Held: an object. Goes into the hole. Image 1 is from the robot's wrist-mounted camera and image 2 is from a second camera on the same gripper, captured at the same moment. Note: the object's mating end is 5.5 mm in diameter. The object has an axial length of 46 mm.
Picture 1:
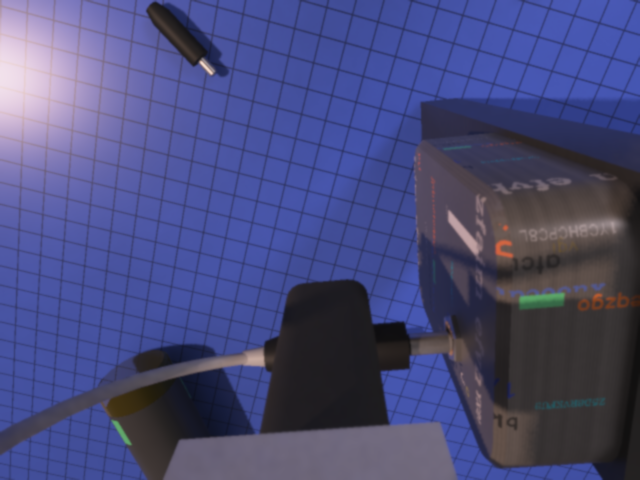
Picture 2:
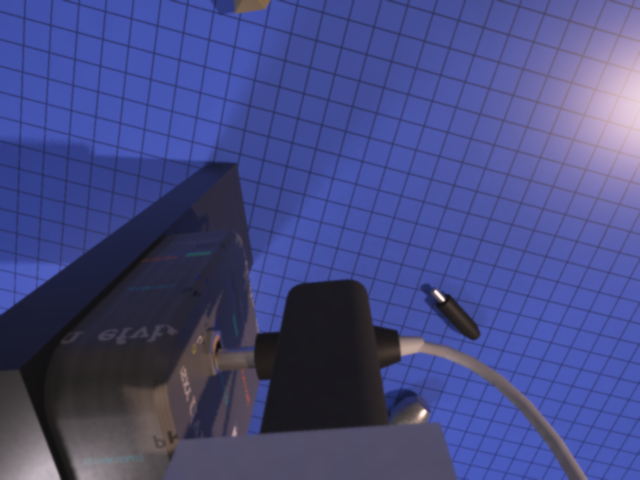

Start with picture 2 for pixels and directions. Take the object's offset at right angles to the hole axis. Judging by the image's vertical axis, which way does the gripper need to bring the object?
Up

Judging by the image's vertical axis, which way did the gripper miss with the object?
Down

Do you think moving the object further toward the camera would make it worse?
Yes
